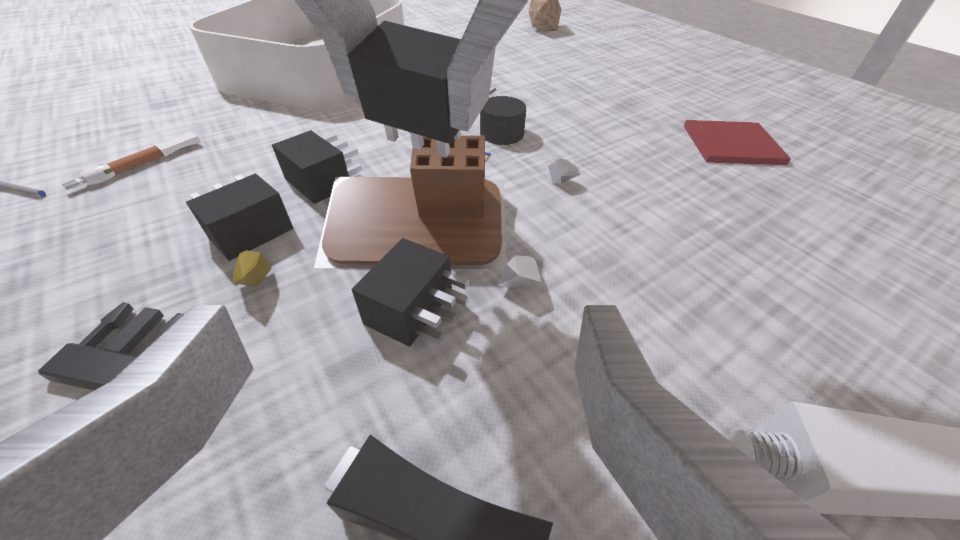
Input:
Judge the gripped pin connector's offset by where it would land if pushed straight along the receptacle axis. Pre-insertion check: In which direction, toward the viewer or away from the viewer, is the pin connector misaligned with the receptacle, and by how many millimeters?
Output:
Toward the viewer, 12.6 mm
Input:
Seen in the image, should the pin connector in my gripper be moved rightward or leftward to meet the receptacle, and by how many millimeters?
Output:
Rightward, 10.1 mm
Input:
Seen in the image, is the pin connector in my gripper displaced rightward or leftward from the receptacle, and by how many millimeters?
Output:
Leftward, 10.1 mm
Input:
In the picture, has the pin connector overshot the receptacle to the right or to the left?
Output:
It has overshot to the left.
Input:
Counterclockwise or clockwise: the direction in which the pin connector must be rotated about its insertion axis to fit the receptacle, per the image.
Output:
counterclockwise
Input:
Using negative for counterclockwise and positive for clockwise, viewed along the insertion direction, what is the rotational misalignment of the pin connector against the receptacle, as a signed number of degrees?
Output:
+22°
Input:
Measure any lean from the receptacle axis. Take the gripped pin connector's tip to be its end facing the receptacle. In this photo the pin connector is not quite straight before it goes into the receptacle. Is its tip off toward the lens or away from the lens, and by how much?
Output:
Toward the lens, 2°
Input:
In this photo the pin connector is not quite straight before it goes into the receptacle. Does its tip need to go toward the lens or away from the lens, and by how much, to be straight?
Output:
Away from the lens, 2°
